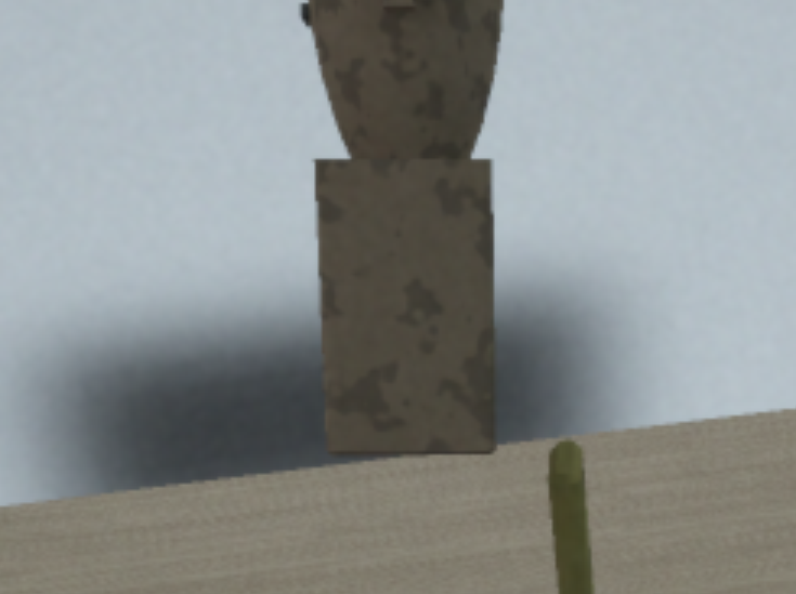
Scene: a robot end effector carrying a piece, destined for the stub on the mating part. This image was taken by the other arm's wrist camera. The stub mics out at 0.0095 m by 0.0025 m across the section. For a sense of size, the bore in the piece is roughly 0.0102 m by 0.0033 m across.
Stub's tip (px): x=564, y=456
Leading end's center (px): x=418, y=444
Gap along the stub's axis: 3 mm
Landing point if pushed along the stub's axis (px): x=424, y=490
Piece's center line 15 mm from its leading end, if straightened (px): x=388, y=227
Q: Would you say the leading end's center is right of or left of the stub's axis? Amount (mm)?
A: 11 mm left
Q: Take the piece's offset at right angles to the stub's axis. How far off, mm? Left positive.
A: 11 mm
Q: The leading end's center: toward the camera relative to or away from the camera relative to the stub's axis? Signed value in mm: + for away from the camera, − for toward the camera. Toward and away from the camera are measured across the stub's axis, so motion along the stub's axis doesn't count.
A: -4
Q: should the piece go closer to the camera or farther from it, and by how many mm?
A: farther from the camera, 4 mm
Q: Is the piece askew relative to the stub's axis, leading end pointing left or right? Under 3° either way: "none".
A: Left
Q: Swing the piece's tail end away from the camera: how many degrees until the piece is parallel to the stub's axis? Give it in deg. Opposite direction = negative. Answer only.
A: -12
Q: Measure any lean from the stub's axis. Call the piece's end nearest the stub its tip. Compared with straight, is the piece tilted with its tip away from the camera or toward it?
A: It's tilted with its tip toward the camera.
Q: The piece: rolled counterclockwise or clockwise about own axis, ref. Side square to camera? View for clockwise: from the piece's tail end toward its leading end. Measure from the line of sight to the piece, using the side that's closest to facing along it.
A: Clockwise
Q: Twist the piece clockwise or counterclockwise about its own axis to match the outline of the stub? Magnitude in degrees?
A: 4° clockwise
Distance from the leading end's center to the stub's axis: 11 mm
